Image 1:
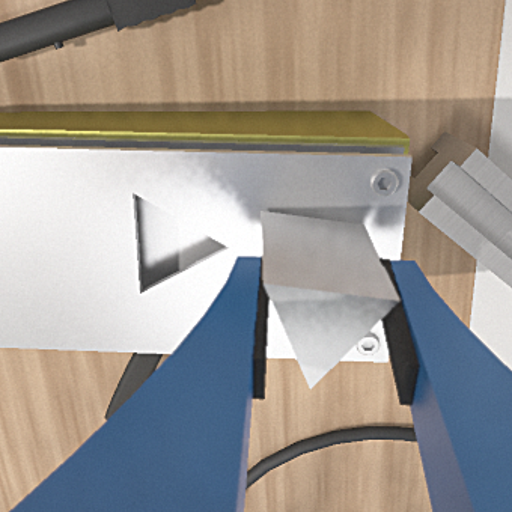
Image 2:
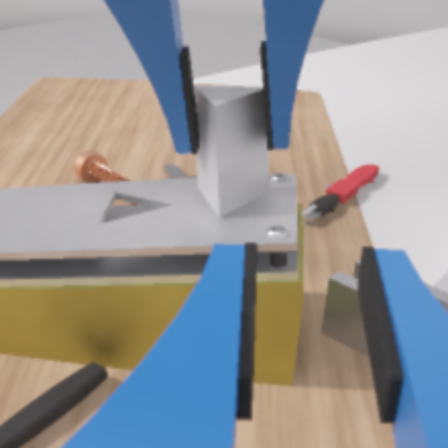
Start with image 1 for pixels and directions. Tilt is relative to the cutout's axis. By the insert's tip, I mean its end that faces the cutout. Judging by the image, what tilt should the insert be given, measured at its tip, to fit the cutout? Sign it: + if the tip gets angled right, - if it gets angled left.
3.5°
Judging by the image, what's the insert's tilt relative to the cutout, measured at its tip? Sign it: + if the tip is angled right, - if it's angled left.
-3.5°
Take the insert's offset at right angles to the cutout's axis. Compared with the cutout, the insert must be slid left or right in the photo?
Left
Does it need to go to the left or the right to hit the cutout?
left
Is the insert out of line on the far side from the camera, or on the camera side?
On the camera side, 8 mm.
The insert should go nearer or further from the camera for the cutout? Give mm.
Further, 8 mm.
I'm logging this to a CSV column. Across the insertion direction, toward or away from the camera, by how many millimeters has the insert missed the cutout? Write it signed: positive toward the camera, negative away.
8
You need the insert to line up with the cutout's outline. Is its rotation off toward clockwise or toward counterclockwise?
It's off toward counterclockwise.
